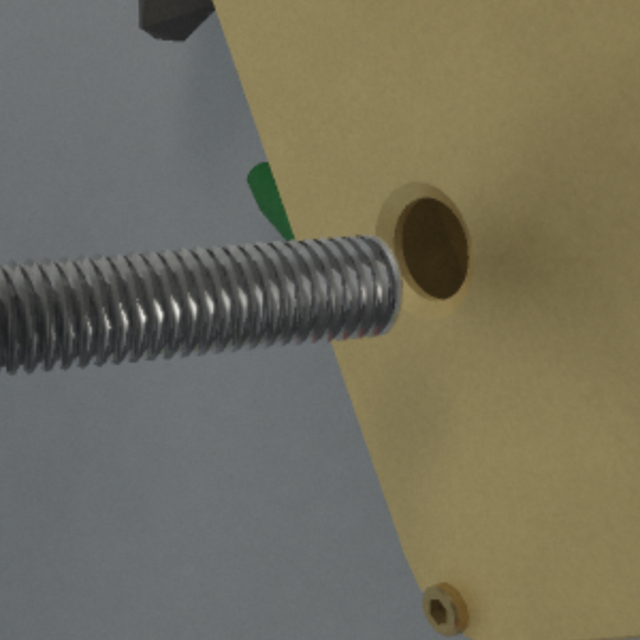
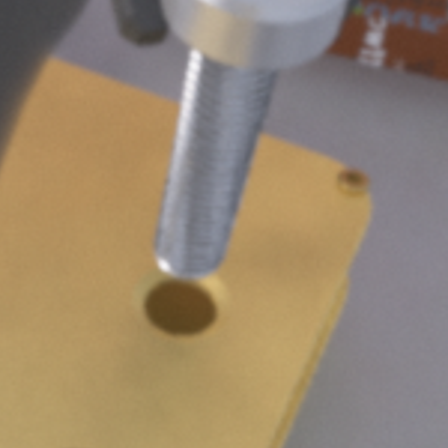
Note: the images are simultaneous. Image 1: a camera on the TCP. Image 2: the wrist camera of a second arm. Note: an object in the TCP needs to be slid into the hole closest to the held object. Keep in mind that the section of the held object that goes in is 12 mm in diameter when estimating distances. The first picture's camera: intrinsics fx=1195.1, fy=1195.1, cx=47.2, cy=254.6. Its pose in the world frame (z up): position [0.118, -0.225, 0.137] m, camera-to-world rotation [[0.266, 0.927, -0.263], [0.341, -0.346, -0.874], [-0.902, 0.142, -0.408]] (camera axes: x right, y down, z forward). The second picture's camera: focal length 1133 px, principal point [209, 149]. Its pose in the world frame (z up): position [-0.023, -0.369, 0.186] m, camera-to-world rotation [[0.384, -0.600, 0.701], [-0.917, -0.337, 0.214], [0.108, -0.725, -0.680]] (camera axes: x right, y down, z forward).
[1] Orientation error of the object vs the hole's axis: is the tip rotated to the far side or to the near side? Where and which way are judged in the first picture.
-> near side
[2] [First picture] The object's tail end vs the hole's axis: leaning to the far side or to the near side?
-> far side
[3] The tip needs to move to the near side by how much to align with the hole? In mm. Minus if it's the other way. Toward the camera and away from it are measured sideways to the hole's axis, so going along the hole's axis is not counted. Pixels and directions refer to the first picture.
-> -1.7
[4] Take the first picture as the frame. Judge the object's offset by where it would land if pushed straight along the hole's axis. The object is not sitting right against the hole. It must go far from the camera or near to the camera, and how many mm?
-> Far from the camera, by 1.7 mm.
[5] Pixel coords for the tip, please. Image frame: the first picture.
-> [375, 285]
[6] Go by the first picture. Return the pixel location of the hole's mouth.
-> [421, 251]
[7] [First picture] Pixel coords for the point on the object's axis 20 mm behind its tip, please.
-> [215, 299]
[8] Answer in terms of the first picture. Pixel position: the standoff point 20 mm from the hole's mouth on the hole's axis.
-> [282, 276]
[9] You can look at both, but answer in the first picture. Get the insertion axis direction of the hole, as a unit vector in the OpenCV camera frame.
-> [0.90, -0.14, 0.41]
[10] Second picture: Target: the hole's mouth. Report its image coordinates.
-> [181, 301]
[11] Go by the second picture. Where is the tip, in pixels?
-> [189, 250]
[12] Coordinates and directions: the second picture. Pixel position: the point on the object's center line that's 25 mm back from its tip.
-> [212, 155]
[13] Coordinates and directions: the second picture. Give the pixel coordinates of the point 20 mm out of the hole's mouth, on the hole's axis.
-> [193, 219]
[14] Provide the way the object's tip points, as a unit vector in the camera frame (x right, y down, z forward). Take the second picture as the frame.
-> [-0.15, 0.62, 0.77]
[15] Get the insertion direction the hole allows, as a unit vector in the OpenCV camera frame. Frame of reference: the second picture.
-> [-0.11, 0.73, 0.68]
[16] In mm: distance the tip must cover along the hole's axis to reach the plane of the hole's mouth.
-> 9.0 mm
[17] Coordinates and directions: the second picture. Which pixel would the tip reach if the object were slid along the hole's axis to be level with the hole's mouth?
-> [183, 286]
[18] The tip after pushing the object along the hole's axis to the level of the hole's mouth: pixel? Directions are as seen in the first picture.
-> [436, 273]
